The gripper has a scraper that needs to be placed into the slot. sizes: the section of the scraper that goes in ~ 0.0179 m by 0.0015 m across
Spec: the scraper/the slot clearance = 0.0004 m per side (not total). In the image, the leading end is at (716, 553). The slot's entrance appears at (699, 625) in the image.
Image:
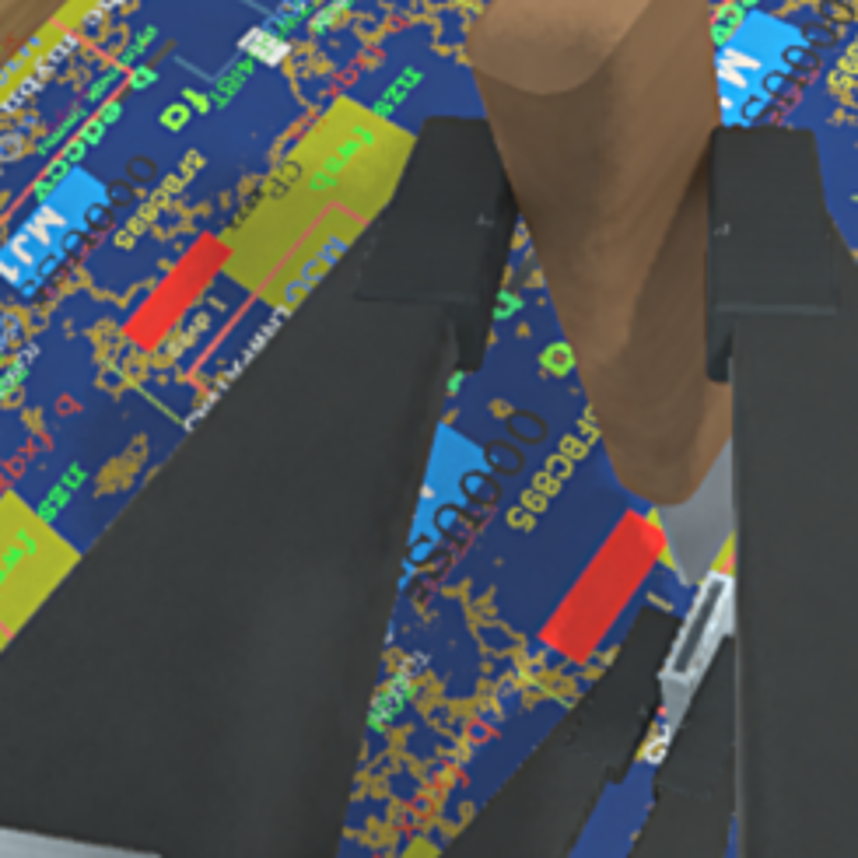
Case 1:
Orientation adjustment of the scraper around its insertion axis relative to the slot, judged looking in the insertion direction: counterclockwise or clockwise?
counterclockwise

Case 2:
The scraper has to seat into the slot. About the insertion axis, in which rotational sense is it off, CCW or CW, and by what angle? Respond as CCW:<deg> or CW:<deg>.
CW:8

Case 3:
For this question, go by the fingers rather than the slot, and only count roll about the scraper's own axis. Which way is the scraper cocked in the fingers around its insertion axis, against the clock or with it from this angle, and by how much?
With the clock, 29°

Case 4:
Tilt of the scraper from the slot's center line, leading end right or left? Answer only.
right

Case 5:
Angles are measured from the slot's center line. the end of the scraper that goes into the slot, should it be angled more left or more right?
left

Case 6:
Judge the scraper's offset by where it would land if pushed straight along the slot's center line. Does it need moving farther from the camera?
No.

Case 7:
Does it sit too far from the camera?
Yes.

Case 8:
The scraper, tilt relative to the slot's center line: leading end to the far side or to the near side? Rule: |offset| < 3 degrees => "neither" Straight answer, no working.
far side

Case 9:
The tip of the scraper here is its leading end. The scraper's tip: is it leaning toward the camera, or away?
away
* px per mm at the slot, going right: 5.9
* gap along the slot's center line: 12.5 mm
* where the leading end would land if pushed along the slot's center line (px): (717, 587)
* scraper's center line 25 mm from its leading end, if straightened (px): (713, 477)
